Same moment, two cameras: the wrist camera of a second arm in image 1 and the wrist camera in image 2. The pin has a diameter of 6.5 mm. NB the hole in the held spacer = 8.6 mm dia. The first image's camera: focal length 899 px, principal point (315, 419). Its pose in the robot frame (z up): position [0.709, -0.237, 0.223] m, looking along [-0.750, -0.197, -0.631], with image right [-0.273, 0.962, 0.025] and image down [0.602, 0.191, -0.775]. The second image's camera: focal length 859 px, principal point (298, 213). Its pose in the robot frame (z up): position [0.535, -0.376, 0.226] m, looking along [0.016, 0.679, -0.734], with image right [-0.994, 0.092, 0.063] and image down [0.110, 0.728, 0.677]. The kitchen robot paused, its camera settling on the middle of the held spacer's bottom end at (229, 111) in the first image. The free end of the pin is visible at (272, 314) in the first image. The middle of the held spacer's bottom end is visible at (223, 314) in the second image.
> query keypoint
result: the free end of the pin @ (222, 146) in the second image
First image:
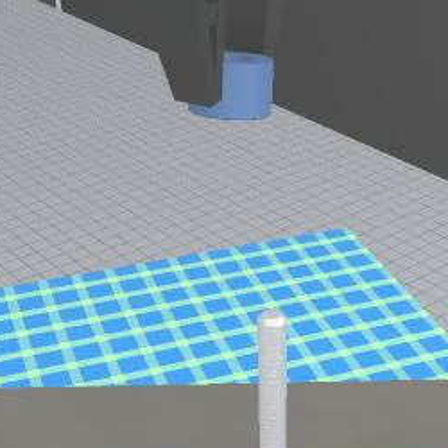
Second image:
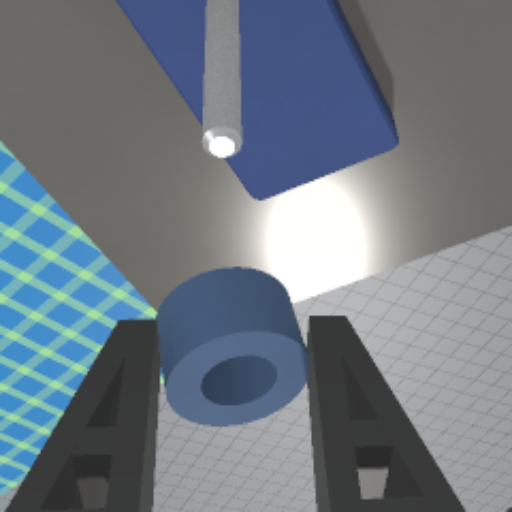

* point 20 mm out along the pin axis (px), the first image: (271, 232)
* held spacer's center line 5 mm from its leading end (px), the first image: (230, 84)
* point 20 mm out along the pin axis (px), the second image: (221, 232)
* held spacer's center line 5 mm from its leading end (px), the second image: (231, 346)
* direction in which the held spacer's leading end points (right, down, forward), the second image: [-0.24, -0.65, 0.73]
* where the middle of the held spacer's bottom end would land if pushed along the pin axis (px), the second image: (224, 100)
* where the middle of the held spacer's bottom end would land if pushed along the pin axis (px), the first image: (236, 303)
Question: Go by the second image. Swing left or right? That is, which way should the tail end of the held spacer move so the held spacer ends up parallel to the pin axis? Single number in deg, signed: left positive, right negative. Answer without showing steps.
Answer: 10
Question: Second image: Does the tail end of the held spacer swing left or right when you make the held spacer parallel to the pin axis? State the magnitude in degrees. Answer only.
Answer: left, 10°
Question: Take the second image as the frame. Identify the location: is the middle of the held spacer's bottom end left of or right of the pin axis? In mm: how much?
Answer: right, 0.3 mm
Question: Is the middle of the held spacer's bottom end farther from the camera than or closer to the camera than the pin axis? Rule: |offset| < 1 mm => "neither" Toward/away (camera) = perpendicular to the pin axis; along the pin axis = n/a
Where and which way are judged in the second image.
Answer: closer
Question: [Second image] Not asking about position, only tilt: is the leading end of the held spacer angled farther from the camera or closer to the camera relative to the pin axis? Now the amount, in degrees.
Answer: farther, 2°
